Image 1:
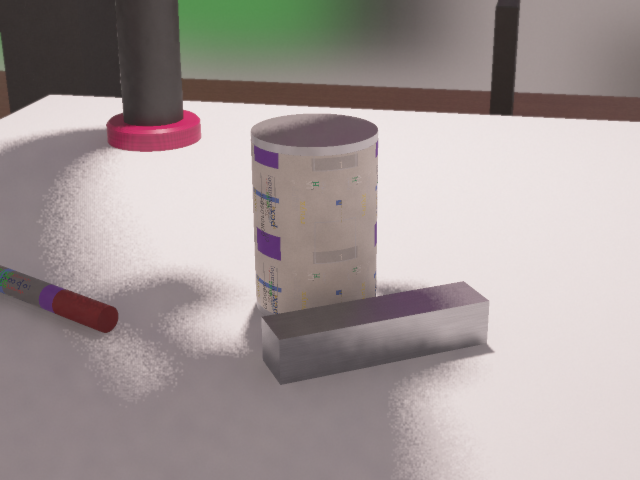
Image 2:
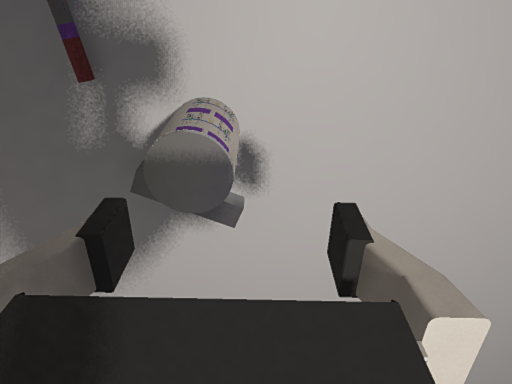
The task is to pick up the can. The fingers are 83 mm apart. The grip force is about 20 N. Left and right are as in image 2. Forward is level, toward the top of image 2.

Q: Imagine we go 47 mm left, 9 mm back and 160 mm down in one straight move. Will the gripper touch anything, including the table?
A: No.
